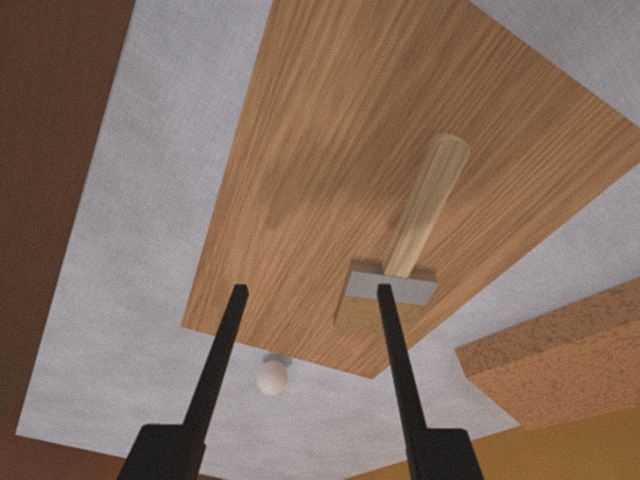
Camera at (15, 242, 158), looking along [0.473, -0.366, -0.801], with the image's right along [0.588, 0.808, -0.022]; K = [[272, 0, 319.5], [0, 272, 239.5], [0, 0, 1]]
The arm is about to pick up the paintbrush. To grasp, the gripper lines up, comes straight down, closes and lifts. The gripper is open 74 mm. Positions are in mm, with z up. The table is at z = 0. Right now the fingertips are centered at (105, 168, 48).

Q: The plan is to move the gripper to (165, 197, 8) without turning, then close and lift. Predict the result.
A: It's held firmly, and lifts cleanly.

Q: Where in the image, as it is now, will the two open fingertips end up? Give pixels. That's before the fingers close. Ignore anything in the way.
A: (343, 279) and (441, 278)

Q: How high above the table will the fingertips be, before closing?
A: 8 mm

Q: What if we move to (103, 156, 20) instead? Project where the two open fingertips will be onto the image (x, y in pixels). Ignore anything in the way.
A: (243, 262) and (352, 262)

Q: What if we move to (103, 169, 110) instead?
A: (211, 399) and (400, 402)
